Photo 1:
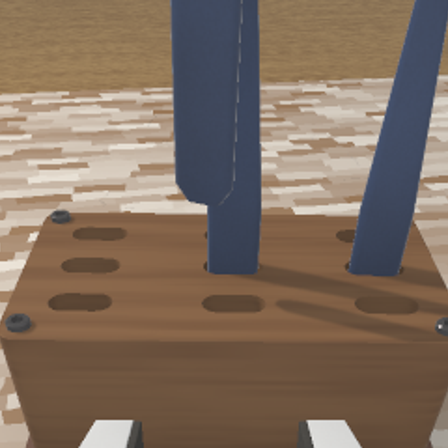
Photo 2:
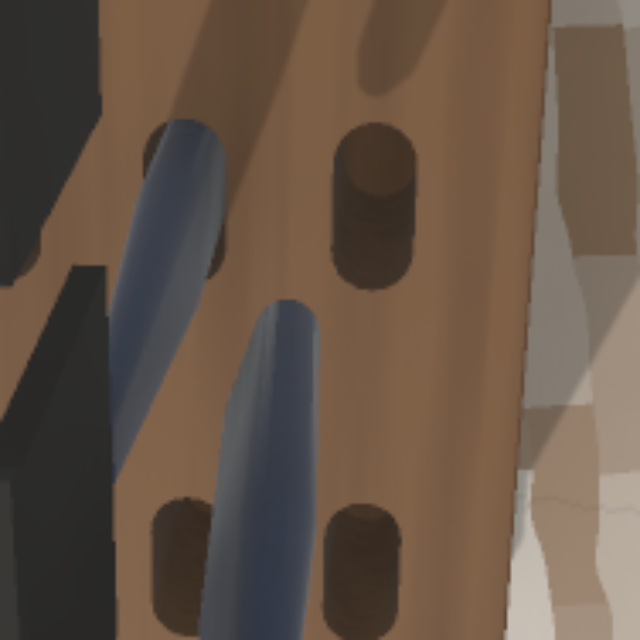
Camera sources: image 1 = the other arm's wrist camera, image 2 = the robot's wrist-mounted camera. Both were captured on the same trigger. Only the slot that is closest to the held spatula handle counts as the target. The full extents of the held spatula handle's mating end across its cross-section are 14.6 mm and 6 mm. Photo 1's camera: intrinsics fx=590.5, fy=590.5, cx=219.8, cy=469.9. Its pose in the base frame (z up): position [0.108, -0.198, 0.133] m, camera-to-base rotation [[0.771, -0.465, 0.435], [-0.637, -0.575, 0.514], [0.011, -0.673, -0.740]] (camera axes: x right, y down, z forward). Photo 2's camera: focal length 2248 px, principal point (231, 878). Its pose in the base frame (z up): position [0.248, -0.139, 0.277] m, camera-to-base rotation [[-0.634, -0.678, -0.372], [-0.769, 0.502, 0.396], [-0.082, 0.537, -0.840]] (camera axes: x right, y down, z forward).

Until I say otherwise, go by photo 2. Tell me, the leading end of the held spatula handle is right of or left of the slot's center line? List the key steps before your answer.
Leading end at (272, 359), slot at (373, 208)
Gap along the axis ≈ 23.2 mm
Pushed straight in, it lands at (287, 282)
Its miss has a component of 74.2 px left
Scale that way ≈ 9.7 px/mm
Offset = 74.2 / 9.7 = 7.6 mm
=> left
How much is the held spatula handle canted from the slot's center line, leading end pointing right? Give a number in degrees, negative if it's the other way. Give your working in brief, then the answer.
Leading end at (272, 359)
50 mm back along its center line: (257, 571)
If it were straight, that would be at (229, 582)
The difference has a component of 26.6 px right
At about 13.04 px/mm, that's 26.6 / 13.04 = 2.0 mm
Its rear end leans asin(2.0 / 50) = 2° that way, so its leading end points left
=> -2
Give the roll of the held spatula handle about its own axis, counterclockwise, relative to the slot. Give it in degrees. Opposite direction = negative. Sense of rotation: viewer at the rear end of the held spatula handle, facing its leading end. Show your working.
Across its leading end, its midline runs from (254, 352) to (290, 365)
Matched to the slot, that would run from (253, 358) to (291, 359)
So it's rolled about 19° clockwise
=> -19
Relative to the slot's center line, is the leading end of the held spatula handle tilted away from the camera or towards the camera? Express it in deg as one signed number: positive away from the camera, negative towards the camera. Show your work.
If it were straight, the held spatula handle would be seen about 20° from end-on
It's seen about 19° from end-on
Its rear end leans 20 - 19 = 1° towards the camera, so its leading end points away from the camera
=> +1
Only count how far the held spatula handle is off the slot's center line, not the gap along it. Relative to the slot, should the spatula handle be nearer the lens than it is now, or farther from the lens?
Nearer
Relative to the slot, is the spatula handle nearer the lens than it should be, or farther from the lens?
Farther
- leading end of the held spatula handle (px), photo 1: (204, 201)
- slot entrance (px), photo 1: (234, 303)
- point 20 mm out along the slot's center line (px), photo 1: (236, 230)
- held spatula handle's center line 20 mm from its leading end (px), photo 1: (204, 111)
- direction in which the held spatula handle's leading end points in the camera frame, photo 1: [-0.03, 0.64, 0.77]
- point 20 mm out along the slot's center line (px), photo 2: (367, 268)
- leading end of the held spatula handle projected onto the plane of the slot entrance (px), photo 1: (204, 286)
